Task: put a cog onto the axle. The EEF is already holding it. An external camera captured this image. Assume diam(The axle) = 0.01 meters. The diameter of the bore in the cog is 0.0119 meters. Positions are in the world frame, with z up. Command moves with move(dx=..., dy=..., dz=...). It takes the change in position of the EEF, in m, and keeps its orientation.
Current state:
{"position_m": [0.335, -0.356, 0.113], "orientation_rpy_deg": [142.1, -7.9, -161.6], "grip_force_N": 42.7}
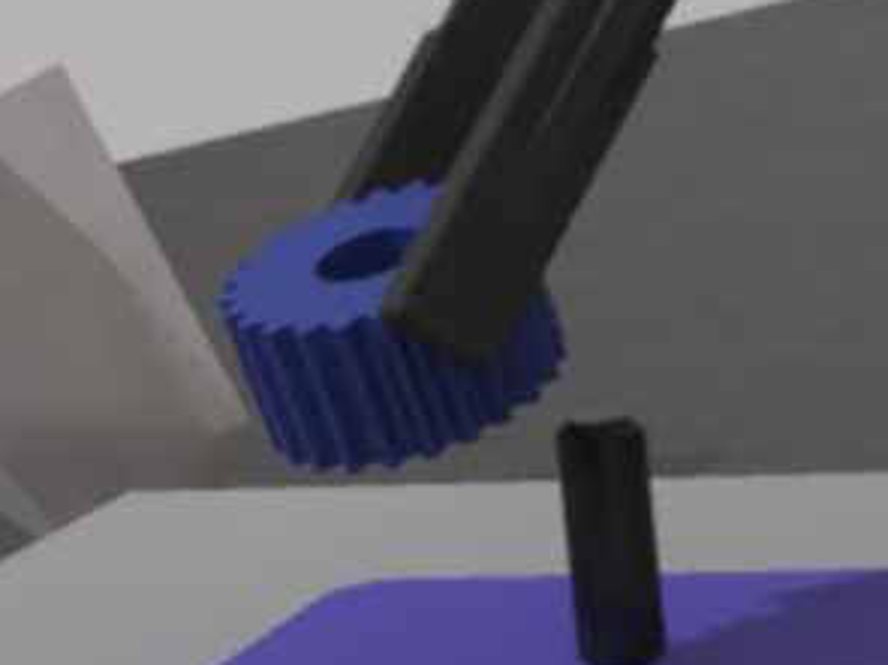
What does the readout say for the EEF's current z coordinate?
0.113
